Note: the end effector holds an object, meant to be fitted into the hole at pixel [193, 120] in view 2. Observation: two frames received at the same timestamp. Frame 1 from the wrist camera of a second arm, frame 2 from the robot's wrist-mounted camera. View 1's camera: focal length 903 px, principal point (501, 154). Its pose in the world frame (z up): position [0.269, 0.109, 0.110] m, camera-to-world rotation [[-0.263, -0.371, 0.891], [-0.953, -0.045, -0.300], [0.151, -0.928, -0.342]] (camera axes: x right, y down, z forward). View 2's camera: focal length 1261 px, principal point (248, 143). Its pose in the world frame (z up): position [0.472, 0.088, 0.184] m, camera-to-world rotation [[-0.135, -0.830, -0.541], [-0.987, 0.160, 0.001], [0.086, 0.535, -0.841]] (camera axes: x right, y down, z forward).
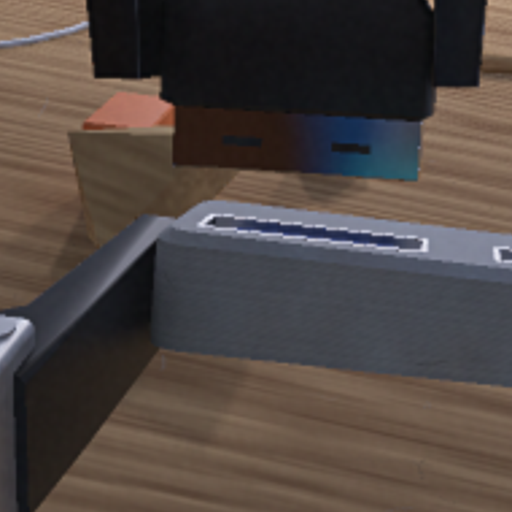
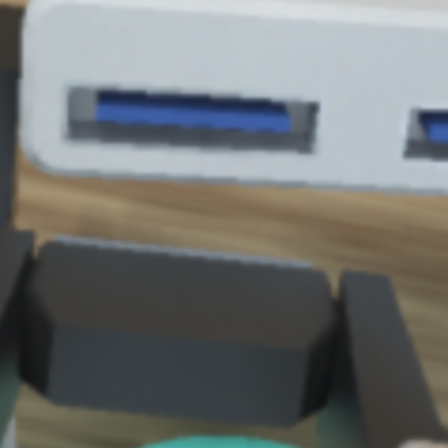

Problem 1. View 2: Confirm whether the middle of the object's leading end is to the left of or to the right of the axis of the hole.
Left
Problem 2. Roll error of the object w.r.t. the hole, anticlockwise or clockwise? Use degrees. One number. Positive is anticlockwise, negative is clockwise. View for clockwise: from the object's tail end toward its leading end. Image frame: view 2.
-2.1
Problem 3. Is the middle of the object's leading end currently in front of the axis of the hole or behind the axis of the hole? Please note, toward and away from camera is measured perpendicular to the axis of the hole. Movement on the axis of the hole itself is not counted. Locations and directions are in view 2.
Behind
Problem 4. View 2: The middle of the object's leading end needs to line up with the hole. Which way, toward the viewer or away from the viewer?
Toward
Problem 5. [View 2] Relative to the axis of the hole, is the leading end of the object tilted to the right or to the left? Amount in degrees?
3.2° right
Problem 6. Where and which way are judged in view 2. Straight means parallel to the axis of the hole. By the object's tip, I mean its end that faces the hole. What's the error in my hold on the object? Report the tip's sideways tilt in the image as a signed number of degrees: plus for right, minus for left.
3.2°
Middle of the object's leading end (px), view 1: (300, 170)
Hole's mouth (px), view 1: (316, 233)
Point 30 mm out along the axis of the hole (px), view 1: (338, 27)
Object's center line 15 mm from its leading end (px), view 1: (305, 52)
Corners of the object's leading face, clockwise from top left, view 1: (172, 166), (188, 160), (421, 175), (417, 182)
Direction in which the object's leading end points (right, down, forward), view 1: [-0.07, 0.99, 0.11]
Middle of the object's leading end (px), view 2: (181, 272)
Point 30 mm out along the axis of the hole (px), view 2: (210, 216)
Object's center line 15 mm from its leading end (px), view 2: (179, 328)
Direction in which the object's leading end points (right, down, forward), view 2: [-0.04, -0.31, 0.95]
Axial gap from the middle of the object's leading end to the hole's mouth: 11.7 mm
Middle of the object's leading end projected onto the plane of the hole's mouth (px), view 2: (177, 232)
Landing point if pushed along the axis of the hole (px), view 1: (291, 259)
